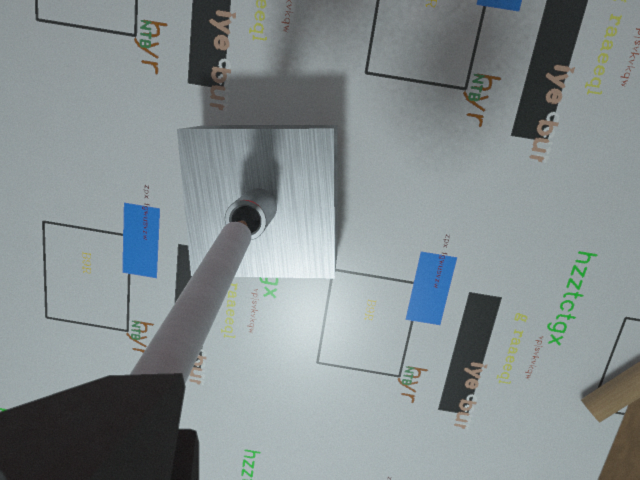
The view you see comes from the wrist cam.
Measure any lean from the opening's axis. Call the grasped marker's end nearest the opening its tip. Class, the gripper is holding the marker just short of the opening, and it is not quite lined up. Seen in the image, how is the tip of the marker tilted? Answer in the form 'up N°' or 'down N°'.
up 7°
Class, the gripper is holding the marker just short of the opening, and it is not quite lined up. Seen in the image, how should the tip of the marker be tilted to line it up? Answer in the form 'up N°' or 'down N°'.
down 7°
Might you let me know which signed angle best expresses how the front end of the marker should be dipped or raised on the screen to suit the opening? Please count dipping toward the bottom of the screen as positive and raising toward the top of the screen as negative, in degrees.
+7°
